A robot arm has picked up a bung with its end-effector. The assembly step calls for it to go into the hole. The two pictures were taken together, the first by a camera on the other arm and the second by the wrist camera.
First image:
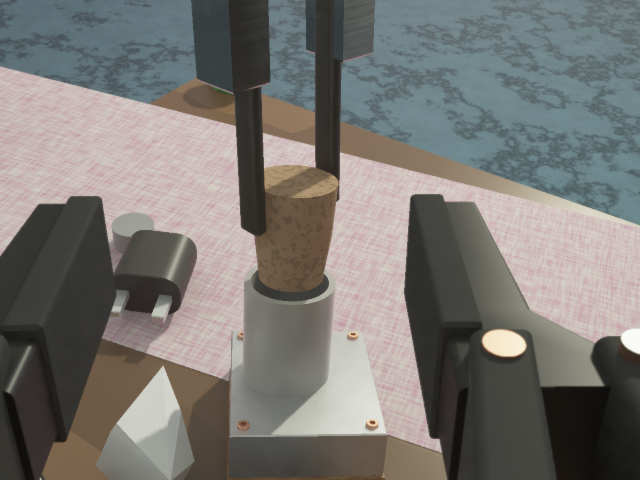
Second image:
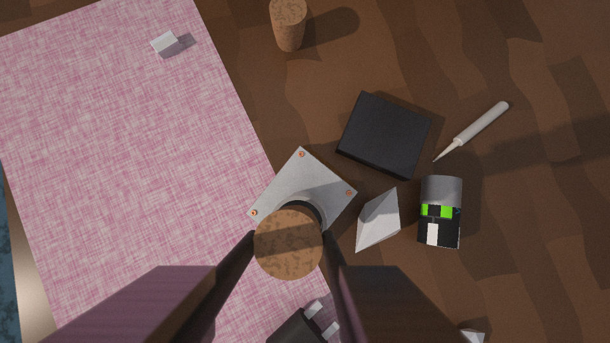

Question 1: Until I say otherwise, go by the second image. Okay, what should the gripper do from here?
It's lined up and straight, so push it straight in.
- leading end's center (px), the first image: [290, 276]
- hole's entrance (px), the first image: [289, 281]
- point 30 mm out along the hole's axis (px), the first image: [293, 215]
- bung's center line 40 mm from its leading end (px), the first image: [295, 186]
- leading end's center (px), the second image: [297, 225]
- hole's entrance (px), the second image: [298, 224]
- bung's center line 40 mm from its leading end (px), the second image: [288, 243]
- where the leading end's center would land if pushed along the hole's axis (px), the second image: [297, 224]
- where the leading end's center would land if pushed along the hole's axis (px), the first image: [290, 280]
